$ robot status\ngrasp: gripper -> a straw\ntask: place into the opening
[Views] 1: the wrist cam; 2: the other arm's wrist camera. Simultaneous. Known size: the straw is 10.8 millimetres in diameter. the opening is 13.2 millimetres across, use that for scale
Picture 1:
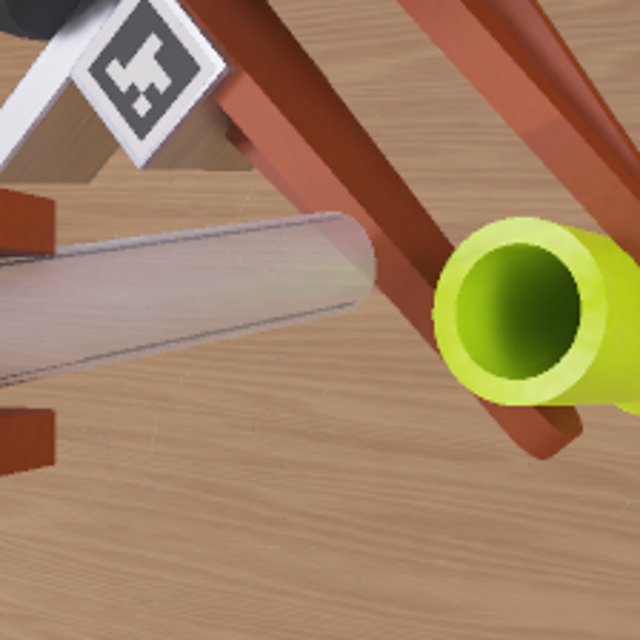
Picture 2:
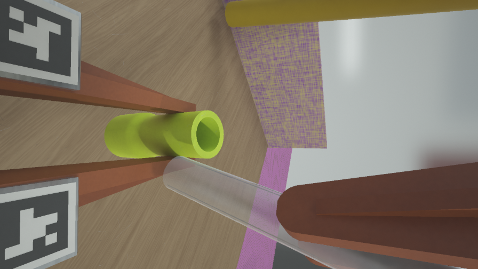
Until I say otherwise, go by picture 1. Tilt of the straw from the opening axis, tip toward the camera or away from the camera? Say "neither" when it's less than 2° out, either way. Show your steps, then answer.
Tip at (336, 262)
30 mm back along its center line: (111, 301)
If it were straight, that would be at (142, 234)
The difference has a component of 29.2 px away from the camera
At about 8.36 px/mm, that's 29.2 / 8.36 = 3.5 mm
Its rear end leans asin(3.5 / 30) = 7° that way, so its tip points toward the camera
Answer: Toward
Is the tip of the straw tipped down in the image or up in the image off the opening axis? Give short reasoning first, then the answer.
Tip at (336, 262)
30 mm back along its center line: (111, 301)
If it were straight, that would be at (142, 234)
The difference has a component of 71.6 px down in the image
At about 11.47 px/mm, that's 71.6 / 11.47 = 6.2 mm
Its rear end leans asin(6.2 / 30) = 12° that way, so its tip points up in the image
Answer: Up
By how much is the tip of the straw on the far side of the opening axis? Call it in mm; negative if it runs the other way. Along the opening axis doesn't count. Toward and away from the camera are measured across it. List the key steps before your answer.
Picture 1: tip at (336, 262), opening at (516, 311)
Picture 2: tip at (176, 172), opening at (208, 134)
Let g be the gap along the axis, d the offset away from picture 1's camera, and s the offset downward in picture 1
s ≈ -2.5 mm
In picture 1 it looks 19.0 mm out along the axis: 0.44 g + 0.9 d + 0.02 s = 19.0
In picture 2 it looks -10.3 mm out along the axis: 0.75 g - 0.5 d + 0.44 s = -10.3
Solving: g = 1.4 mm, d = 20.5 mm
Answer: 20.5
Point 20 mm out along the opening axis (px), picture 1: (409, 299)
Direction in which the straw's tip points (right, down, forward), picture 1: [0.71, -0.16, 0.69]
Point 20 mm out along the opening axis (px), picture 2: (254, 133)
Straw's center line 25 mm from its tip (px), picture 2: (243, 201)
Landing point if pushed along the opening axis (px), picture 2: (173, 172)
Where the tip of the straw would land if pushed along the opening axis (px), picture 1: (343, 263)
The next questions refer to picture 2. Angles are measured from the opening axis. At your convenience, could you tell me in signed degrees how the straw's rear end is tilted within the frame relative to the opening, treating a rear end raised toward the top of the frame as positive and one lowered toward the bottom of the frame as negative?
-13°
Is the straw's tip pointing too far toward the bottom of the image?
No
